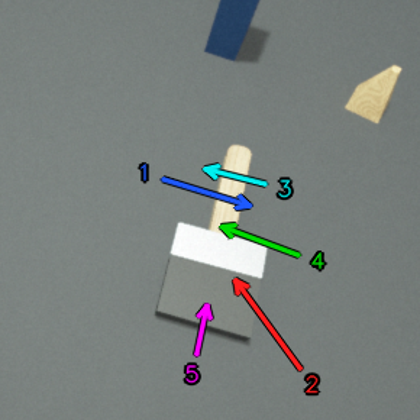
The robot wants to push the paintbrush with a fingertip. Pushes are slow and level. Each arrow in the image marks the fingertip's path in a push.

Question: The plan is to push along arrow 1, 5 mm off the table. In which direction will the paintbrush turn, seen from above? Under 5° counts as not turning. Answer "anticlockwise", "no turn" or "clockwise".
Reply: clockwise
